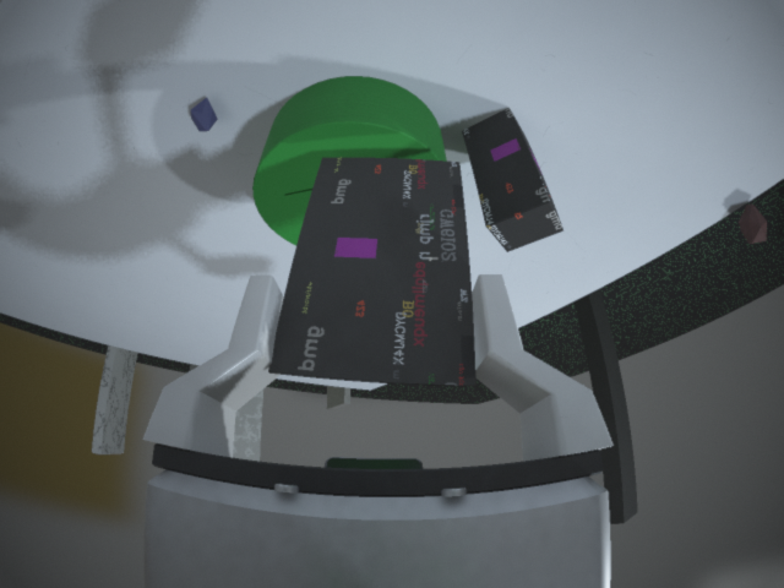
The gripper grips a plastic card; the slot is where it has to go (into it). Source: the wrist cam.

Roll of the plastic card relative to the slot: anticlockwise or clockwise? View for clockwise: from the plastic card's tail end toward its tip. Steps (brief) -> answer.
Across its tip, its midline runs from (325, 158) to (456, 162)
Matched to the slot, that would run from (328, 166) to (456, 153)
So it's rolled about 10° clockwise
So: clockwise

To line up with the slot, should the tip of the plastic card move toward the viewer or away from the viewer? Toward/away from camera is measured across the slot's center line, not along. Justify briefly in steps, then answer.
Tip at (390, 158), slot at (337, 184)
Gap along the axis ≈ 9.9 mm
Pushed straight in, it lands at (389, 143)
Its miss has a component of 42.9 px toward the viewer
Scale that way ≈ 1.69 px/mm
Offset = 42.9 / 1.69 = 25.4 mm
So: away

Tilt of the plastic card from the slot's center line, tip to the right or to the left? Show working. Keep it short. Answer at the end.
Tip at (390, 158)
50 mm back along its center line: (380, 263)
If it were straight, that would be at (394, 267)
The difference has a component of 14.6 px to the left
At about 3.32 px/mm, that's 14.6 / 3.32 = 4.4 mm
Its tail end leans asin(4.4 / 50) = 5° that way, so its tip points to the right
So: right

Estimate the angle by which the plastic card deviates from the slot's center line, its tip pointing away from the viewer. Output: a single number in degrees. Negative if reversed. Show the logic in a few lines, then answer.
Tip at (390, 158)
50 mm back along its center line: (380, 263)
If it were straight, that would be at (394, 267)
The difference has a component of 3.1 px toward the viewer
At about 1.77 px/mm, that's 3.1 / 1.77 = 1.8 mm
Its tail end leans asin(1.8 / 50) = 2° that way, so its tip points away from the viewer
So: 2
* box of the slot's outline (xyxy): [285, 174, 393, 195]
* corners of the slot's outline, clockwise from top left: (285, 193), (393, 174), (393, 176), (286, 195)
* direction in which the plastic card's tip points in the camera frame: [0.06, -0.87, 0.49]
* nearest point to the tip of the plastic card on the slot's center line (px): (335, 200)
